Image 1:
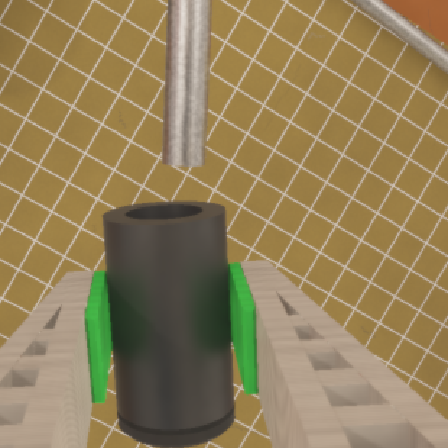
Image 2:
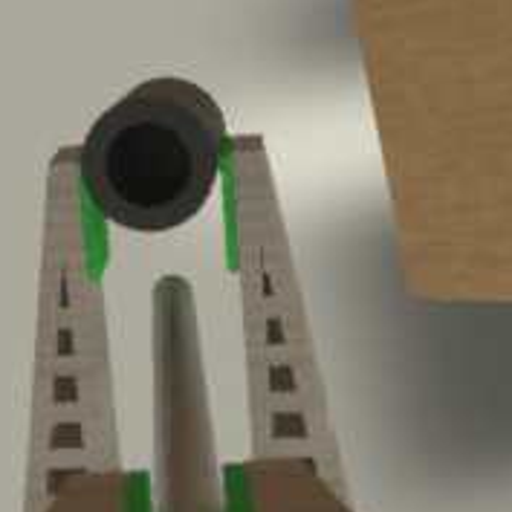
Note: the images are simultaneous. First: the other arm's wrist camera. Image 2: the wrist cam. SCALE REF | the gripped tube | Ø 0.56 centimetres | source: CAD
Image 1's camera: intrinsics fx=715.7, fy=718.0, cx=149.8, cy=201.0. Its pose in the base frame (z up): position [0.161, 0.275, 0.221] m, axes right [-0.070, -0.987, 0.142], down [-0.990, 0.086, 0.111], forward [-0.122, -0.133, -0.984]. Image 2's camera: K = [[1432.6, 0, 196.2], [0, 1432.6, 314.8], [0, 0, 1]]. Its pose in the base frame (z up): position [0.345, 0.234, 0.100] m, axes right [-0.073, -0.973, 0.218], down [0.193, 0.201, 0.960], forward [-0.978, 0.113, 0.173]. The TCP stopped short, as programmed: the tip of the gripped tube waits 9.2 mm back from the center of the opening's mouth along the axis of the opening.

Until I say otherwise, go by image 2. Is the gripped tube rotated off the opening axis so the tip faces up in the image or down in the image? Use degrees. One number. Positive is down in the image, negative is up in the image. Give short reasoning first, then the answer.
Tip at [172, 294]
50 mm back along its center line: [180, 400]
If it were straight, that would be at [133, 405]
The difference has a component of 5.4 px up in the image
At about 9.38 px/mm, that's 5.4 / 9.38 = 0.6 mm
Its tail end leans asin(0.6 / 50) = 1° that way, so its tip points down in the image
Answer: +1

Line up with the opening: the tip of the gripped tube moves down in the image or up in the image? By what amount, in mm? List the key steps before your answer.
Tip at [172, 294], opening at [148, 165]
Gap along the axis ≈ 9.2 mm
Pushed straight in, it lands at [177, 279]
Its miss has a component of 114.4 px down in the image
Scale that way ≈ 7.01 px/mm
Offset = 114.4 / 7.01 = 16.3 mm
Answer: Up, 16.3 mm

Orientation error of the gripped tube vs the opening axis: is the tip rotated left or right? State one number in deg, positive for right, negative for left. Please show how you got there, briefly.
Tip at [172, 294]
50 mm back along its center line: [180, 400]
If it were straight, that would be at [133, 405]
The difference has a component of 46.6 px right
At about 9.79 px/mm, that's 46.6 / 9.79 = 4.8 mm
Its tail end leans asin(4.8 / 50) = 6° that way, so its tip points left
Answer: -6

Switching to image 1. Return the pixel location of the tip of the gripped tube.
[183, 163]

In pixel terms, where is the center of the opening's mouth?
[163, 211]

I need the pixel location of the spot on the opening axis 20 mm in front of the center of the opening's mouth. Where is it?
[155, 79]

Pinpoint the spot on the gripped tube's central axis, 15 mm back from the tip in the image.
[188, 44]

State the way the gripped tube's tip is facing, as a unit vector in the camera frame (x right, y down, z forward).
[-0.03, 0.99, 0.17]

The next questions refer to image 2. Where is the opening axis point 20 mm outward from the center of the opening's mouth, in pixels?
[133, 187]

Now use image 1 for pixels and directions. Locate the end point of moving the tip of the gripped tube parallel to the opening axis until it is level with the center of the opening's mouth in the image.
[187, 234]

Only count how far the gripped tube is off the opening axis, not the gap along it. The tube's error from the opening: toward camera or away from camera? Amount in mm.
Toward camera, 16.5 mm.

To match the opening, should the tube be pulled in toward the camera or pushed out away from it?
Pushed out
